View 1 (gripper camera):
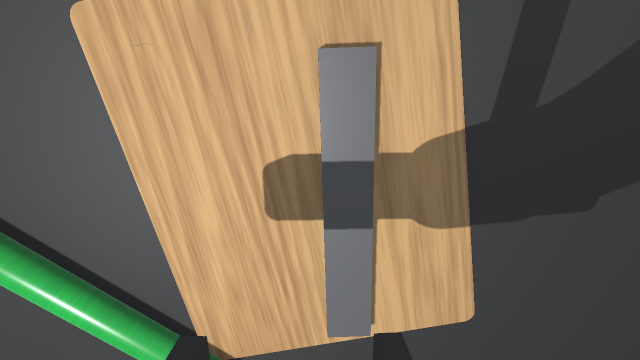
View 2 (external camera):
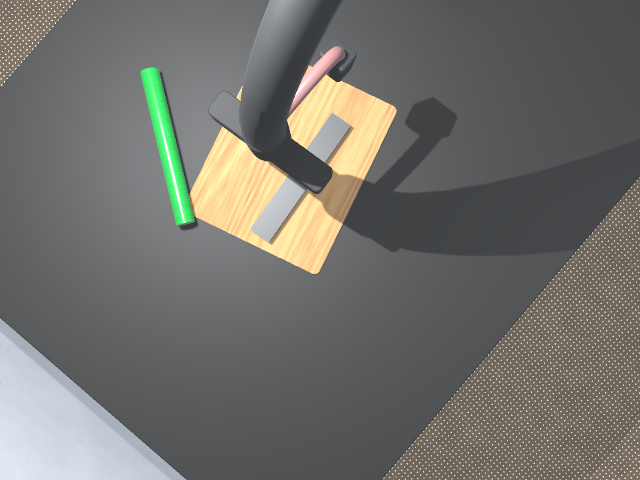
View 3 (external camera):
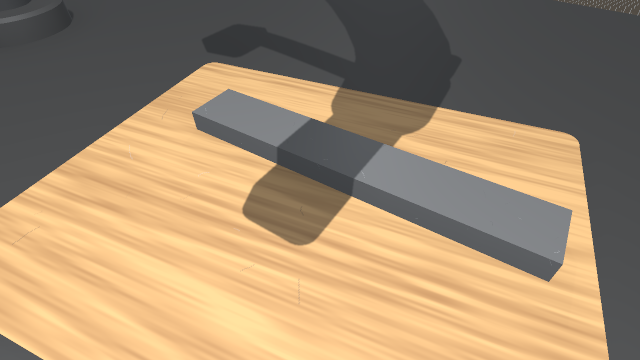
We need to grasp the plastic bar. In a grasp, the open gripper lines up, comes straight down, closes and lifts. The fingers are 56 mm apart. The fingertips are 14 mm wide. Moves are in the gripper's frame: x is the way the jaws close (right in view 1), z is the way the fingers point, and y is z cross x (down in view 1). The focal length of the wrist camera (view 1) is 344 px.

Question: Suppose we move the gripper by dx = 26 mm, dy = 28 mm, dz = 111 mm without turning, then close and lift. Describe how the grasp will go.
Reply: It's held firmly, and lifts cleanly.
